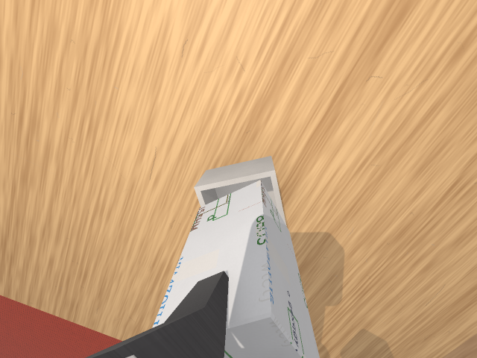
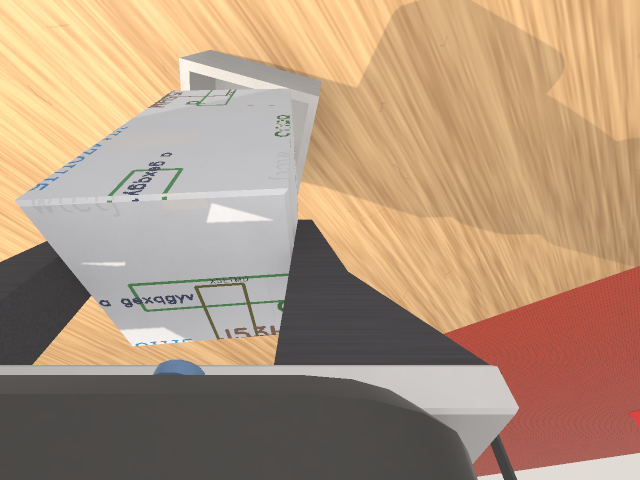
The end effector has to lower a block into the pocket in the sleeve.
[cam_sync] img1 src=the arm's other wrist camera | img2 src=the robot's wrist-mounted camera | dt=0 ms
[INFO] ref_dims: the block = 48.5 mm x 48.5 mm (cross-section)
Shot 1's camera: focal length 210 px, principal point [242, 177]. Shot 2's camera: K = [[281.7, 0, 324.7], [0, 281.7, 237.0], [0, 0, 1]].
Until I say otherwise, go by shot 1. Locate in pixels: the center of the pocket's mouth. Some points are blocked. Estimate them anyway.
[243, 215]
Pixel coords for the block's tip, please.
[245, 219]
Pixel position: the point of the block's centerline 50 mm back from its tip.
[242, 278]
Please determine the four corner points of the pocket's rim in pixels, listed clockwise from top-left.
[200, 190], [270, 176], [283, 237], [220, 248]
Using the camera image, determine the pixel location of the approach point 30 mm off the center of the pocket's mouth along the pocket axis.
[240, 239]
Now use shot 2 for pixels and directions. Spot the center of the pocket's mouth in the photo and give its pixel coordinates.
[246, 144]
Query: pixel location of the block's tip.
[243, 145]
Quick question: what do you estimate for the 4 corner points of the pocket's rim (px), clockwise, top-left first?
[189, 71], [308, 103], [289, 200], [193, 179]
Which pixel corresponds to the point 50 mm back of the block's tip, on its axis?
[223, 201]
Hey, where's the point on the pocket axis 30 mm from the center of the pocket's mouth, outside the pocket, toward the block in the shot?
[229, 170]
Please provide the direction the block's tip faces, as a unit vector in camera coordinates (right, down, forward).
[-0.09, -0.63, 0.77]
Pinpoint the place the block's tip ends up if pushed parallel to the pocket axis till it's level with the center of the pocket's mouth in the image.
[246, 140]
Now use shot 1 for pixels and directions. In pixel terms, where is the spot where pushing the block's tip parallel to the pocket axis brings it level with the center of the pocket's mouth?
[245, 214]
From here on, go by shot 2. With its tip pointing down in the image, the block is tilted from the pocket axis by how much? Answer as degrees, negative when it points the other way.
-1
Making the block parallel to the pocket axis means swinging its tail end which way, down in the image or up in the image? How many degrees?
up, 1 degree
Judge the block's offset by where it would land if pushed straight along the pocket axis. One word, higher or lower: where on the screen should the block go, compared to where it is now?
lower
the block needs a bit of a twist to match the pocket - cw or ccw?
cw
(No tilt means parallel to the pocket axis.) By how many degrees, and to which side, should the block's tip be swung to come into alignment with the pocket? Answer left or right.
6 degrees, right
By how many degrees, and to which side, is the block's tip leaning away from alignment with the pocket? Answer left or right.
6 degrees, left
